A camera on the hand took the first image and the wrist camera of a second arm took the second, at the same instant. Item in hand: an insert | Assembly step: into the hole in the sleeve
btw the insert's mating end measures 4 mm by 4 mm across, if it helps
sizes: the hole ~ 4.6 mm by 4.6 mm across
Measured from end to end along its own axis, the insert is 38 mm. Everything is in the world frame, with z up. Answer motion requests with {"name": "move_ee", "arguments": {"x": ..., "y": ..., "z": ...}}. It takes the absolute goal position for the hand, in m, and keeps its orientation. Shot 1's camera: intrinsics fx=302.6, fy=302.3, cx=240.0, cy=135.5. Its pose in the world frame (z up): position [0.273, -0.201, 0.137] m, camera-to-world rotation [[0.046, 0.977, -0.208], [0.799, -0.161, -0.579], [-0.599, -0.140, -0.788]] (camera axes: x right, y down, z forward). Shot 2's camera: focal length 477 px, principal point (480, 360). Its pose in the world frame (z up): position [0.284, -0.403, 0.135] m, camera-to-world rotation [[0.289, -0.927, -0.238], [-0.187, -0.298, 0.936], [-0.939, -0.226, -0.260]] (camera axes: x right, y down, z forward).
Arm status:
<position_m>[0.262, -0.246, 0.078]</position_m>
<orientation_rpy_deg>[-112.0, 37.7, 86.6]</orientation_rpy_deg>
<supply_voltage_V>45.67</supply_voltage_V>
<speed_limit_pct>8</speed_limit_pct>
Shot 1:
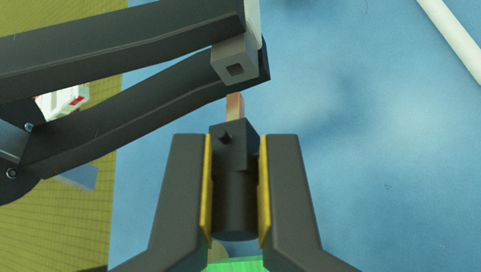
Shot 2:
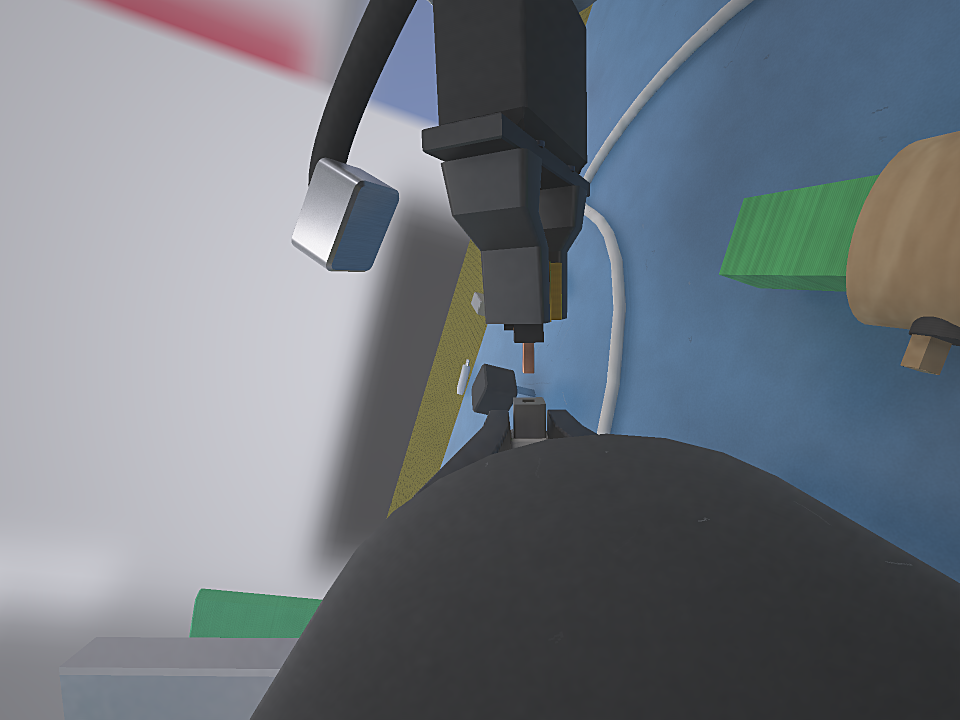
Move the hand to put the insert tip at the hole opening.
{"name": "move_ee", "arguments": {"x": 0.252, "y": -0.248, "z": 0.075}}
